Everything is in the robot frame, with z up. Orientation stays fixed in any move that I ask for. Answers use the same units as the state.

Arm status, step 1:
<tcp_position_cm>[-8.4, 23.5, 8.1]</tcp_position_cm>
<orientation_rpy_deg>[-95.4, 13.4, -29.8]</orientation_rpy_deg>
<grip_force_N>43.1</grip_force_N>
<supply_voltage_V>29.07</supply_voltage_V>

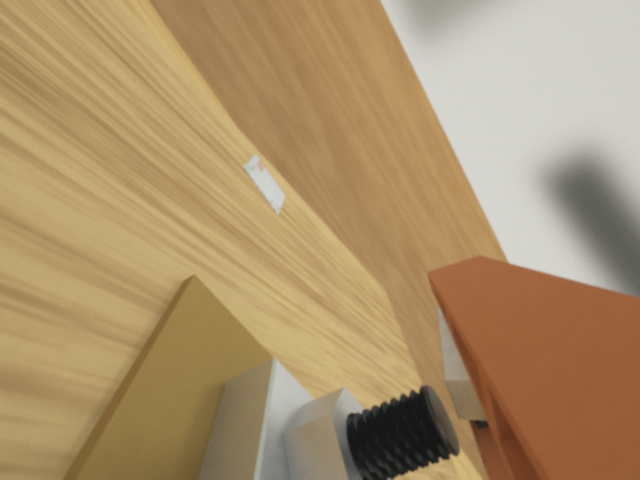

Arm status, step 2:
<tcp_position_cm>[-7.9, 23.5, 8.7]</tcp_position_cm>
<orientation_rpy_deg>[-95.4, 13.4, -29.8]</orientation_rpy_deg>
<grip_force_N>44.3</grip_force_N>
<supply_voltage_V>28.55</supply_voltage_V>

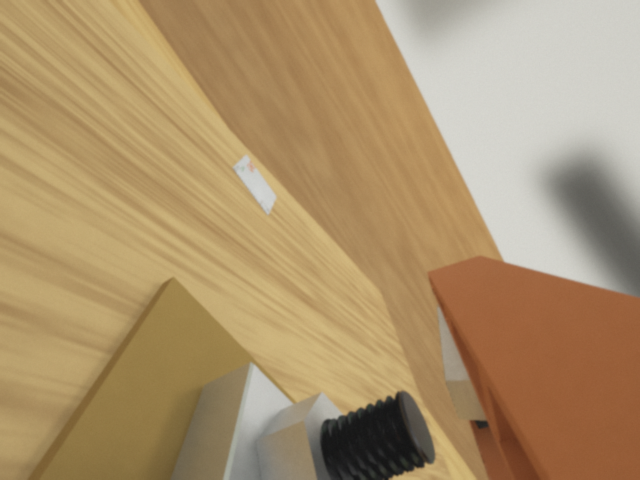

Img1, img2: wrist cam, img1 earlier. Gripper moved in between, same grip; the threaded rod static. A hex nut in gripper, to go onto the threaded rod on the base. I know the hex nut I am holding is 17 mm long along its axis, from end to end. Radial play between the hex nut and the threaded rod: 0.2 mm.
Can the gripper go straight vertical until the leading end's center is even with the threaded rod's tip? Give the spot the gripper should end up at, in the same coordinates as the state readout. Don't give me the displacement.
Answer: [-7.9, 23.5, 7.1]
